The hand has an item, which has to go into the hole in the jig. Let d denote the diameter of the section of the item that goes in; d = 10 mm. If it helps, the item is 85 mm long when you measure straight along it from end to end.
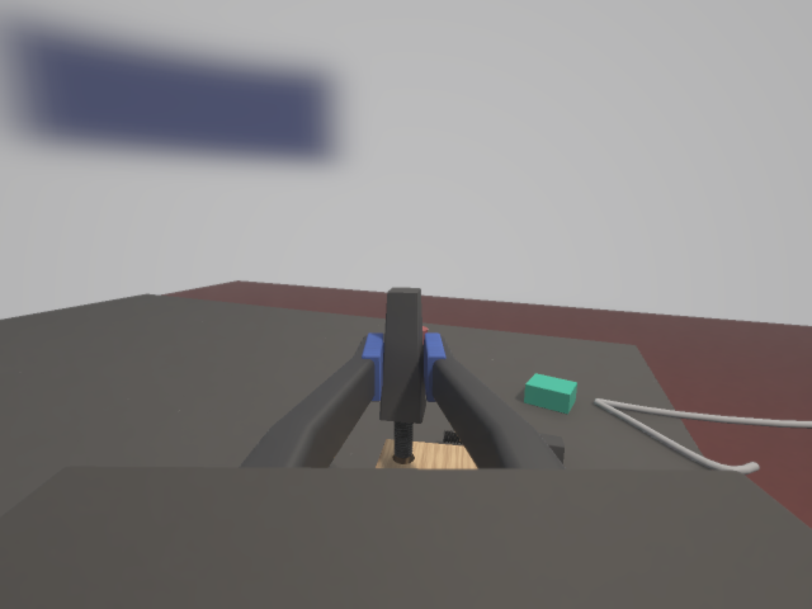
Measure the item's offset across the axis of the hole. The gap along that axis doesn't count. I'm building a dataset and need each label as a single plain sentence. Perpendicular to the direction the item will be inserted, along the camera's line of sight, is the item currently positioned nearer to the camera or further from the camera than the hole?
It is positioned further from the camera.
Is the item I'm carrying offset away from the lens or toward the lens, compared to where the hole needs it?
It's offset away from the lens.
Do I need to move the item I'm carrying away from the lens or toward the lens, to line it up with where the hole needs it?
I need to move it toward the lens.
